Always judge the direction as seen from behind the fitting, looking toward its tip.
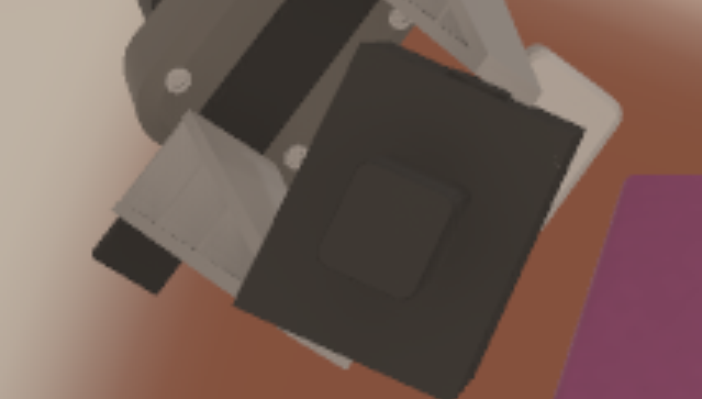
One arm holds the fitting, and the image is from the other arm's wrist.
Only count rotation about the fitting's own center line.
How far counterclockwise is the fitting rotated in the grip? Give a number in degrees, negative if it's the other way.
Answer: -10.7

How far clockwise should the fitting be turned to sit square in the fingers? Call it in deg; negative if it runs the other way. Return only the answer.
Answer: -10.7
